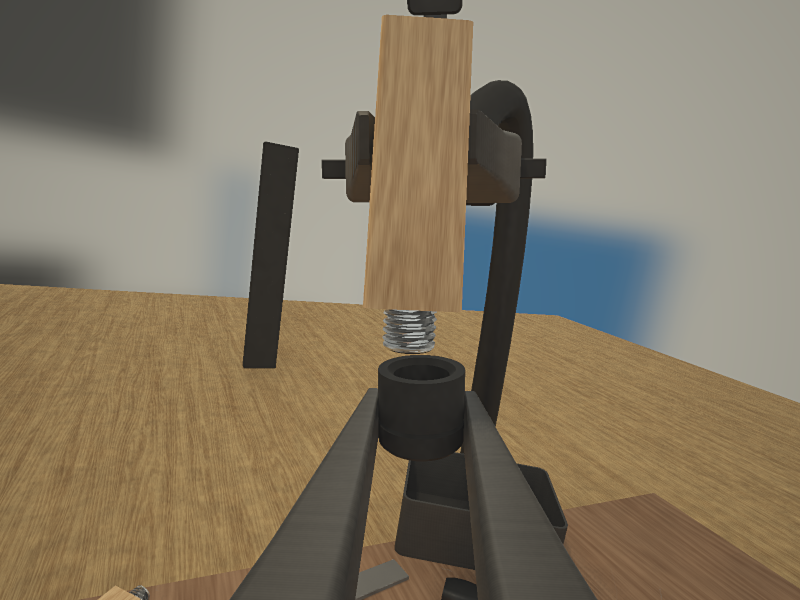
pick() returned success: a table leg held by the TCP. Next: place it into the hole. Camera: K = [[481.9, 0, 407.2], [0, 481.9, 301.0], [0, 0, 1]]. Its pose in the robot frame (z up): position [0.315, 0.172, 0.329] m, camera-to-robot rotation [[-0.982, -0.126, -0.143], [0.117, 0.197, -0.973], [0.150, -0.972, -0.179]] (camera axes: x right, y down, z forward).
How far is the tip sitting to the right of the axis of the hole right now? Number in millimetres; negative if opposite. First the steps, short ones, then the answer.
Tip at (408, 346), hole at (421, 368)
Gap along the axis ≈ 6.6 mm
Pushed straight in, it lands at (408, 367)
Its miss has a component of 13.2 px to the left
Scale that way ≈ 3.32 px/mm
Offset = 13.2 / 3.32 = 4.0 mm
=> -4.0
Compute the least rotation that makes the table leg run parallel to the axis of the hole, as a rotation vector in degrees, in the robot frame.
[0, 3, 0]
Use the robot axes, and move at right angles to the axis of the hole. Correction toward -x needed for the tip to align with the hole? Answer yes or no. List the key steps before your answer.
Move to the right ≈ 4.0 mm, along [-0.98, 0.13, 0.15]
Move away from the viewer ≈ -0.3 mm, along [-0.13, -0.99, 0.02]
x: 4.0 × -0.98 + -0.3 × -0.13 = -3.9 mm
=> Yes
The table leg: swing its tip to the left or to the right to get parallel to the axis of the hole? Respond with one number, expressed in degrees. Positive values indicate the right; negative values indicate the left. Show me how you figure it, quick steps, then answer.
Tip at (408, 346)
50 mm back along its center line: (417, 173)
If it were straight, that would be at (409, 173)
The difference has a component of 8.7 px to the right
At about 3.6 px/mm, that's 8.7 / 3.6 = 2.4 mm
Its tail end leans asin(2.4 / 50) = 3° that way, so its tip points to the left
=> 3
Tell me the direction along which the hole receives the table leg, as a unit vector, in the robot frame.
[-0.15, 0.00, -0.99]
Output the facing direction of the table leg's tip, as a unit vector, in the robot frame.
[-0.10, -0.01, -0.99]
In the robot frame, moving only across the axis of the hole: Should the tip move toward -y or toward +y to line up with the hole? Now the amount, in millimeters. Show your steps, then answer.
Move to the right ≈ 4.0 mm, along [-0.98, 0.13, 0.15]
Move away from the viewer ≈ -0.3 mm, along [-0.13, -0.99, 0.02]
y: 4.0 × 0.13 + -0.3 × -0.99 = 0.8 mm
=> 0.8 mm +y
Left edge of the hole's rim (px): (393, 367)
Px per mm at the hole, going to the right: 3.3
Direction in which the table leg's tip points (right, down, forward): [-0.05, 0.98, 0.20]
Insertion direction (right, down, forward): [0.00, 0.98, 0.20]
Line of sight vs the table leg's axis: 73°
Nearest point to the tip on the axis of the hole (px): (421, 346)
